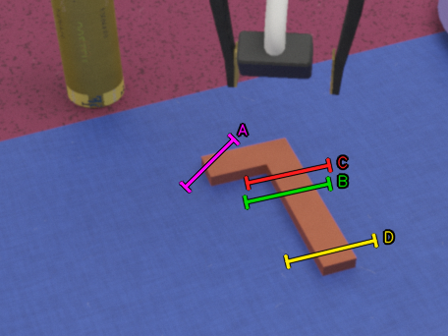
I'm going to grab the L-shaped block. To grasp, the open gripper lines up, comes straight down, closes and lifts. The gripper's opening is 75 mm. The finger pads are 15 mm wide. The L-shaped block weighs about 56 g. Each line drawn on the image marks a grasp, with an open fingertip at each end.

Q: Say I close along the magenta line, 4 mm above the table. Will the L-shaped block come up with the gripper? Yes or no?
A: No
